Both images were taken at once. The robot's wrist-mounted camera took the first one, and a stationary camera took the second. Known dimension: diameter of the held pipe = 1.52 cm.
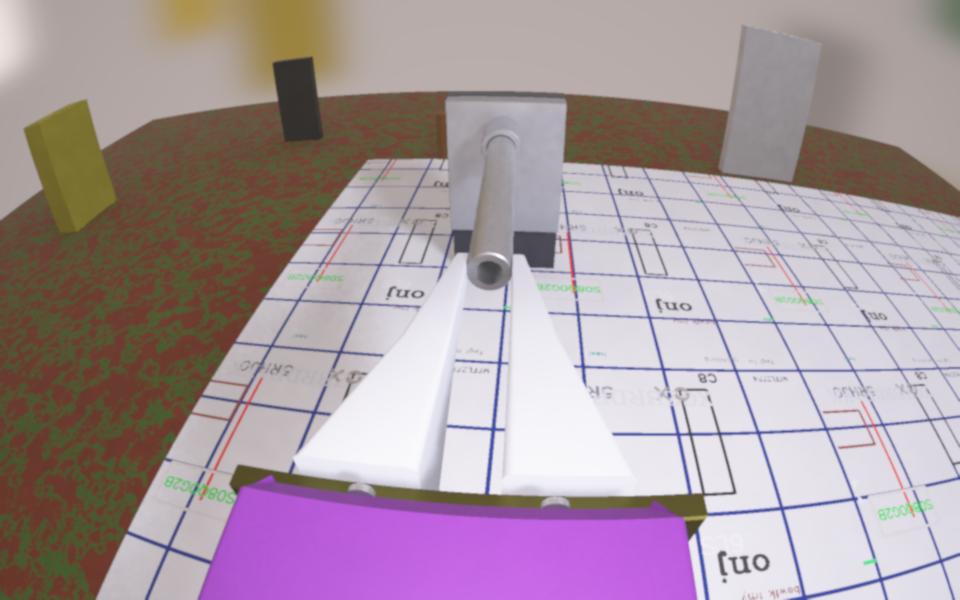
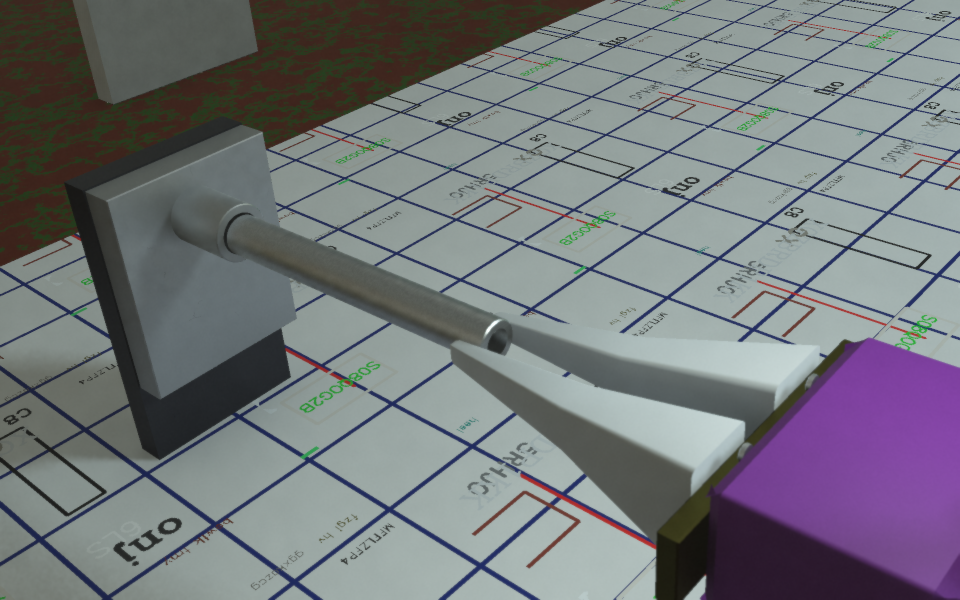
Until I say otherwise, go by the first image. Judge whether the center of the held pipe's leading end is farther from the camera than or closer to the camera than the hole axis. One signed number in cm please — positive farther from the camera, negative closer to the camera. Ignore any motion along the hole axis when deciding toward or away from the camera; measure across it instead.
0.03

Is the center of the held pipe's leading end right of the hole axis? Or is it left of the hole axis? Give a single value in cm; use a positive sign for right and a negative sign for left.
0.02

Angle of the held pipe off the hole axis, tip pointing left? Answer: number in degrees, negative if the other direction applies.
0

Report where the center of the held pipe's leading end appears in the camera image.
(501, 149)

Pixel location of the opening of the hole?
(501, 148)

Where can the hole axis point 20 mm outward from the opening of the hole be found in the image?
(499, 161)

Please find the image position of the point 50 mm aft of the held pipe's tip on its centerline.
(497, 185)

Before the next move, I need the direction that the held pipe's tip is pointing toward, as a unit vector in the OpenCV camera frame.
[0.07, -0.60, 0.79]

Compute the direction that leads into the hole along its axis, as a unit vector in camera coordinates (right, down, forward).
[0.07, -0.60, 0.79]

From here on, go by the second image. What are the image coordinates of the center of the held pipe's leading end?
(243, 234)

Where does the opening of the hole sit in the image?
(241, 233)

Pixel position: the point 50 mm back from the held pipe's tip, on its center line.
(336, 274)

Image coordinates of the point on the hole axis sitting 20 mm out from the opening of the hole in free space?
(276, 248)

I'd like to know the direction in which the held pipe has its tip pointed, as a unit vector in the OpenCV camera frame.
[-0.76, -0.30, 0.58]

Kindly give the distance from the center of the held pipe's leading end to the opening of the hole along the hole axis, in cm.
0.10 cm

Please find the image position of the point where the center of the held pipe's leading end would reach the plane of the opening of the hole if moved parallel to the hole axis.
(242, 233)

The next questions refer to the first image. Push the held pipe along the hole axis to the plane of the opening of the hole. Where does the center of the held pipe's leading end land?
(501, 148)

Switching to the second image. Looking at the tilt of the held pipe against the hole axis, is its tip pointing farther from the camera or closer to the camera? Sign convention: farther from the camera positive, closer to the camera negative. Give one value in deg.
0
